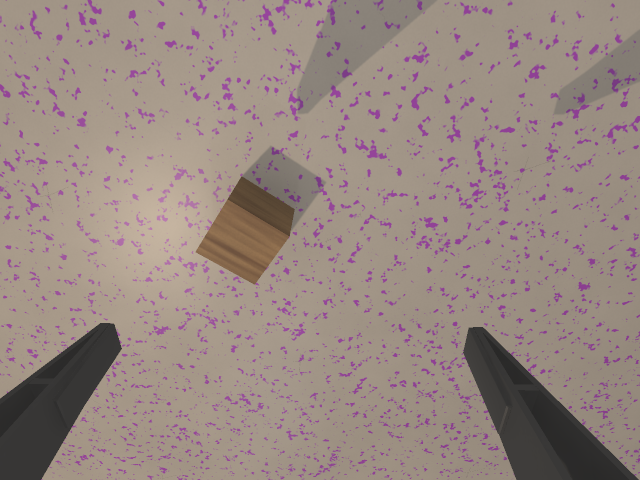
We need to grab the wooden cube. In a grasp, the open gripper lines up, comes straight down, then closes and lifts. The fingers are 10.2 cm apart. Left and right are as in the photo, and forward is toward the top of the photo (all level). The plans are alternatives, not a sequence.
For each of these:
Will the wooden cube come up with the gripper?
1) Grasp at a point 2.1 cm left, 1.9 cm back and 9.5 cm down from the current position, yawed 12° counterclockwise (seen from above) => No.
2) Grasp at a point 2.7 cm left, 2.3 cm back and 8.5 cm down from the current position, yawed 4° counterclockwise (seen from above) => No.
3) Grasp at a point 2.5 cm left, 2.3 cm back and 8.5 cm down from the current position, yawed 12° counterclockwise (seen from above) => No.
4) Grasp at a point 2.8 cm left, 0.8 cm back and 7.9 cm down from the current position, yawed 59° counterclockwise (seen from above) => Yes.
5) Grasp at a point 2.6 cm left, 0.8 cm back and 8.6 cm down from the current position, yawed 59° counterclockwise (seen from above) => Yes.
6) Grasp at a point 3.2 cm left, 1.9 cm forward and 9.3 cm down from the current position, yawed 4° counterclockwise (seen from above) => No.
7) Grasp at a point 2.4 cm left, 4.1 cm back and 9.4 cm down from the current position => No.
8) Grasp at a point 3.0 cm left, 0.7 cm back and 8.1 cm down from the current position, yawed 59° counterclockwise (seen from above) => Yes.
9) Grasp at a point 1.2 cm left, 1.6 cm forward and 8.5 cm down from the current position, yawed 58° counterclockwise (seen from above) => Yes.
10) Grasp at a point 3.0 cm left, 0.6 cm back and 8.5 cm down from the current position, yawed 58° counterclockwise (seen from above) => Yes.
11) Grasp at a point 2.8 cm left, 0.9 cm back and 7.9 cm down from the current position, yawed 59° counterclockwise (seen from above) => Yes.
